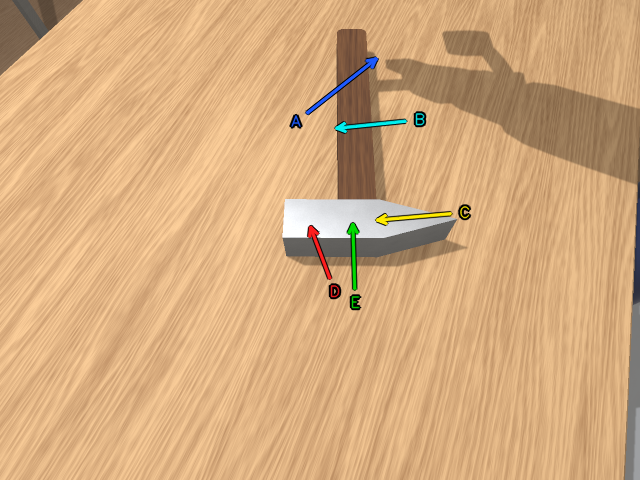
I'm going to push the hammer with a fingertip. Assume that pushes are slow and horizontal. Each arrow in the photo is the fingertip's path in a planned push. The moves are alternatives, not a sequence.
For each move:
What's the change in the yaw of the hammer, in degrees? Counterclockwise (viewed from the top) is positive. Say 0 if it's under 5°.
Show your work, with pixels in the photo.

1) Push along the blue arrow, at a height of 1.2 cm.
Center of mass: (351, 215)
Path: (307, 112) to (375, 59)
Looking along the push, its line passes 9.7 cm left of the center of mass.
Pushing on the left turns it clockwise.
Answer: -15

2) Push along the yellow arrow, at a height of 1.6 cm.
Center of mass: (351, 215)
Path: (450, 213) to (377, 220)
Looking along the push, its line passes 0.6 cm left of the center of mass.
Pushing on the left turns it clockwise.
Answer: -18

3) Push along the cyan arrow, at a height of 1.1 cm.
Center of mass: (351, 215)
Path: (405, 121) to (337, 128)
Looking along the push, its line passes 8.8 cm right of the center of mass.
Pushing on the right turns it counterclockwise.
Answer: 22
